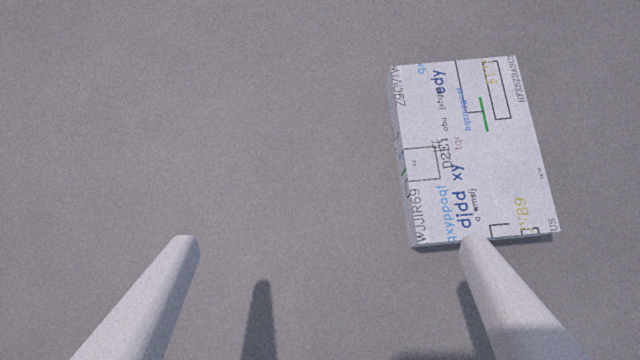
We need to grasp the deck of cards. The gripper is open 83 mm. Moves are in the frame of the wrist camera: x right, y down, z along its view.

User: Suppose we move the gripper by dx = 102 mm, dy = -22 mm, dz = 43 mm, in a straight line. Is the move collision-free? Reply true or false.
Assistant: true

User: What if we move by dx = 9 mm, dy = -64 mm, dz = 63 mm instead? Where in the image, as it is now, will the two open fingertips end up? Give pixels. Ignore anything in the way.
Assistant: (258, 92) and (428, 90)

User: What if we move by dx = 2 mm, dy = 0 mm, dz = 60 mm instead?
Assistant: (242, 224) and (416, 224)
